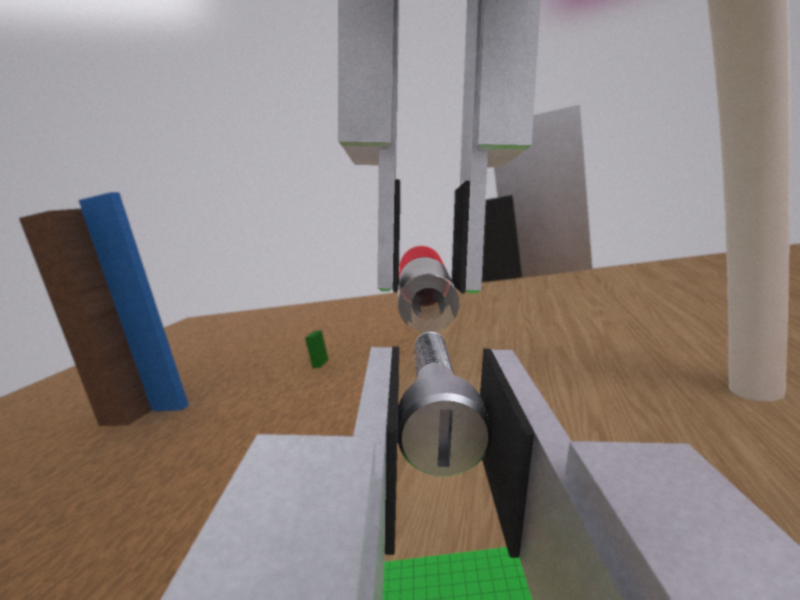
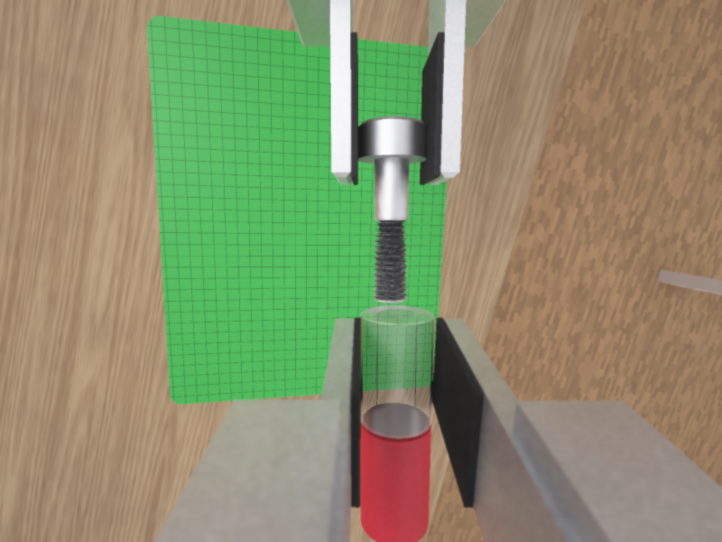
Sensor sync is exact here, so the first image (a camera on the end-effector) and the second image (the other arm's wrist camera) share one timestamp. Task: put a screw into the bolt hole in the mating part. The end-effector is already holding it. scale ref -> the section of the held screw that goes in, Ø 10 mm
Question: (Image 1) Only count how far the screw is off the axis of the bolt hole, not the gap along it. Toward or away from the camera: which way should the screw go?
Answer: Toward the camera
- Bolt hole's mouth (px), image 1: [428, 304]
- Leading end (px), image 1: [430, 345]
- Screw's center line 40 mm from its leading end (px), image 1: [441, 414]
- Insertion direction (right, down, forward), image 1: [0.01, -0.27, 0.96]
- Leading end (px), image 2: [390, 299]
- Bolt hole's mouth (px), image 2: [397, 313]
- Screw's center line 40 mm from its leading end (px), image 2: [391, 158]
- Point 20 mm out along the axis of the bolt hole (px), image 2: [398, 235]
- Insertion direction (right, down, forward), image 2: [0.00, 0.99, 0.14]
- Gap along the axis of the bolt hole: 0.8 mm
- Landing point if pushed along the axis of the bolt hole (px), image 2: [390, 302]
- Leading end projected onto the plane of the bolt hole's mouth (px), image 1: [429, 344]

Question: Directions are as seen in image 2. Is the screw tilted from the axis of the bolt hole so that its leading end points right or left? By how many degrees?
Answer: 0°
